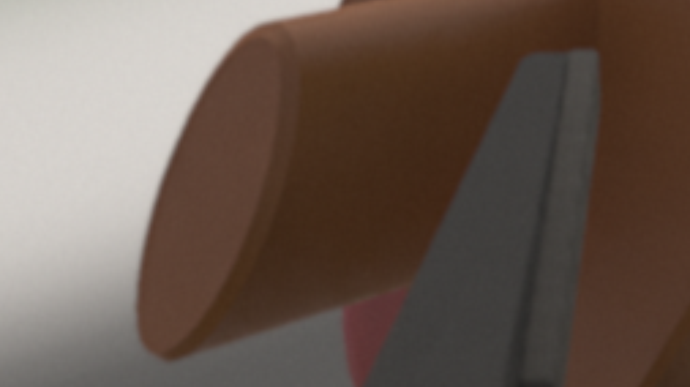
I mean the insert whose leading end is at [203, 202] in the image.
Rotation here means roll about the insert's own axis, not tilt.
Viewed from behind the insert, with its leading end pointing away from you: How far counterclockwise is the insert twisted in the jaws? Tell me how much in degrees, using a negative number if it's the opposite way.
-17
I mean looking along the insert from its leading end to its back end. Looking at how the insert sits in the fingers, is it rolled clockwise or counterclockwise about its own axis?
Counterclockwise
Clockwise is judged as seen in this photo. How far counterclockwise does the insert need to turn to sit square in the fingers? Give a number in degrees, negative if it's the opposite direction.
-17
